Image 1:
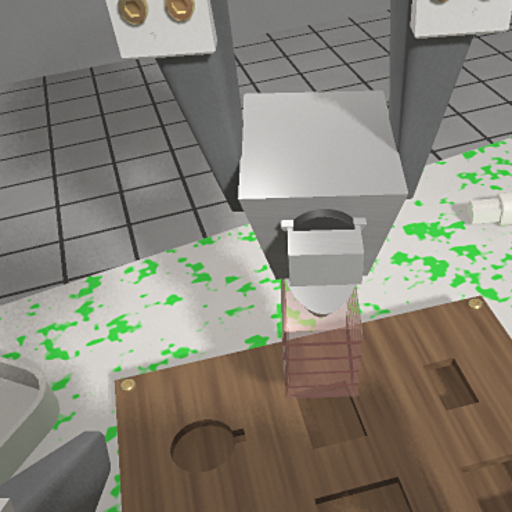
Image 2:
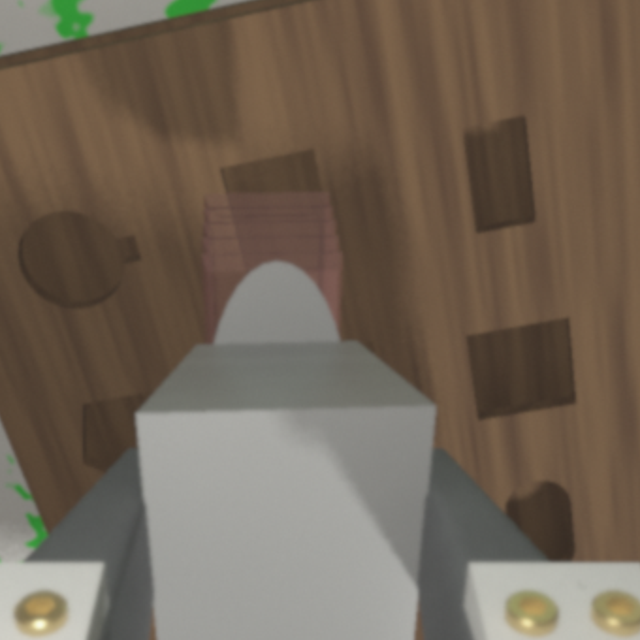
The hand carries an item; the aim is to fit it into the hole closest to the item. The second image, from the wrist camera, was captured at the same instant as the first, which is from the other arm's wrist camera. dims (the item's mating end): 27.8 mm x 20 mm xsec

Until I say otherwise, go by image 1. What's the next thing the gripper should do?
Tilt the item's back end 3° to the left and 3° further from the camera, pivoting on its leading end. Roll it 12° anticlockwise, as seen from its back end. Shift the item 3 mm to the right and 1 mm further from the camera. Then guide it straight in.
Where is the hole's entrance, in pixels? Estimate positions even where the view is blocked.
[329, 413]
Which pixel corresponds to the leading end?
[319, 373]
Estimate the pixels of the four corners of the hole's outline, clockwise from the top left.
[294, 392], [345, 380], [367, 435], [312, 449]
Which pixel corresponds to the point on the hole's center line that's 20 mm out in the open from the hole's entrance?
[326, 377]
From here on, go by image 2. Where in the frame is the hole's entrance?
[280, 219]
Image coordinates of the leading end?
[265, 266]
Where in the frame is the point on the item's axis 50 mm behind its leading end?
[275, 405]
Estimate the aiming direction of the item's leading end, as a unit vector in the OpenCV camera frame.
[-0.05, -0.54, 0.84]
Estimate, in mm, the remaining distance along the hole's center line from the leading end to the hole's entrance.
23 mm
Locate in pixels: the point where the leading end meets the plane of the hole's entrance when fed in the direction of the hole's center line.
[268, 223]
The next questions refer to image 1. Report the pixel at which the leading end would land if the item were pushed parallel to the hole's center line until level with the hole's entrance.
[323, 415]
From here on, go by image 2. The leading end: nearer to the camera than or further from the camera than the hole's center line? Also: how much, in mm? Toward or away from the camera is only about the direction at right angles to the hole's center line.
Further, 1 mm
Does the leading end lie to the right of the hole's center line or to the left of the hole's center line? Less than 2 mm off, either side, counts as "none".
Left
